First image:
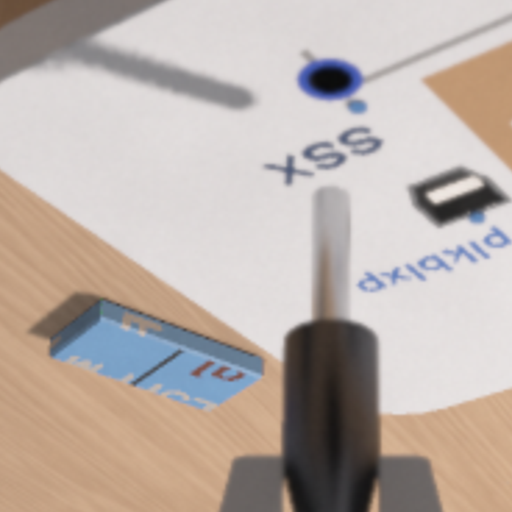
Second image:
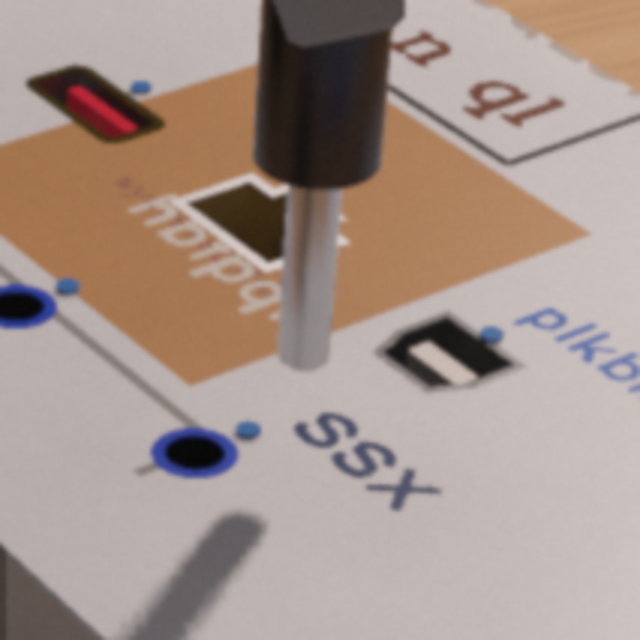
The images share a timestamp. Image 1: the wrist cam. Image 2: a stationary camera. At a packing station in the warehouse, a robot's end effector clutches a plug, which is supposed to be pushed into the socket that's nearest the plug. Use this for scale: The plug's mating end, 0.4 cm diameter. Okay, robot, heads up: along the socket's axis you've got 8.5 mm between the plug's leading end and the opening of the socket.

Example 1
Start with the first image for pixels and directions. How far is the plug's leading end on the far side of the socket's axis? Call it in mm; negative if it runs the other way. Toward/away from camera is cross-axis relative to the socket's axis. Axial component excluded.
8.0
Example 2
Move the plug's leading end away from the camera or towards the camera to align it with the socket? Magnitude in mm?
towards, 8.0 mm
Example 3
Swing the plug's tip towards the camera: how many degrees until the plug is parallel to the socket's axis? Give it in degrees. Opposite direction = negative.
-0.4
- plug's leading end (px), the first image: (331, 192)
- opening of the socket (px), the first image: (330, 79)
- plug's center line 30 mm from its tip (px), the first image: (331, 453)
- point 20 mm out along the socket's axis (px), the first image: (329, 241)
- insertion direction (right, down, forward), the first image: [0.00, -0.84, 0.54]
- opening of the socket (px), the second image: (194, 453)
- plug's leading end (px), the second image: (302, 362)
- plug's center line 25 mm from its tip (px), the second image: (323, 72)
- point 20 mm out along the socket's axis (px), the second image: (203, 233)
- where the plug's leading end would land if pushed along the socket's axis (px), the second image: (297, 453)
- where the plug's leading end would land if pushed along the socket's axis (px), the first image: (331, 127)
